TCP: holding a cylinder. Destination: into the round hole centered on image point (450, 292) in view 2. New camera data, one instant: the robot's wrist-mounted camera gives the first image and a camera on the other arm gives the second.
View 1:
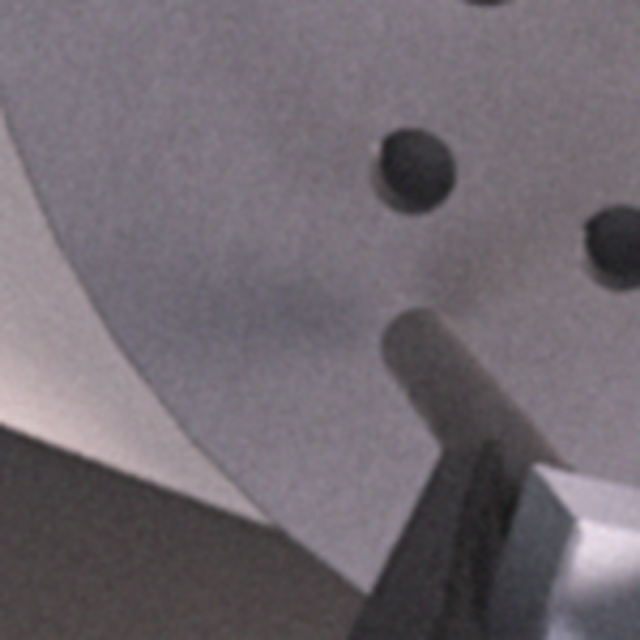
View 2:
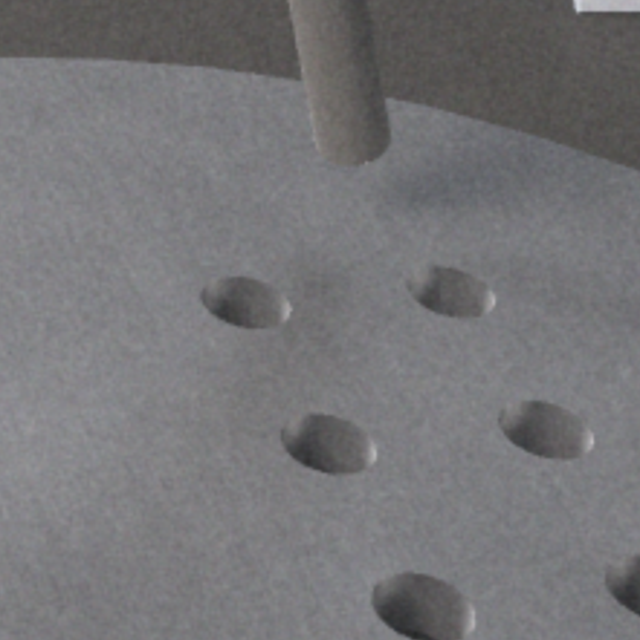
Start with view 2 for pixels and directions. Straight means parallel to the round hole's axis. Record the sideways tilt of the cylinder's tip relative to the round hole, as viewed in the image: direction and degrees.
Right, 15°
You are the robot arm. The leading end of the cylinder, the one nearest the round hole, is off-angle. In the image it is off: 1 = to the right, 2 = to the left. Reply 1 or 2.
1
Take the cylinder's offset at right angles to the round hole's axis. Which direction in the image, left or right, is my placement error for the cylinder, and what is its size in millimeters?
Left, 10 mm
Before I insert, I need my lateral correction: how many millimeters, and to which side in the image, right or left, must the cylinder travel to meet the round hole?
10 mm, right
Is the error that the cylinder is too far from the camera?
Yes
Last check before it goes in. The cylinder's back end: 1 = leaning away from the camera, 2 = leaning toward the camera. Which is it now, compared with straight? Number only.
2
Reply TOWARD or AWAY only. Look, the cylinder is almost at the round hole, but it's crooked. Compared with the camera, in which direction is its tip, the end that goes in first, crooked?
AWAY
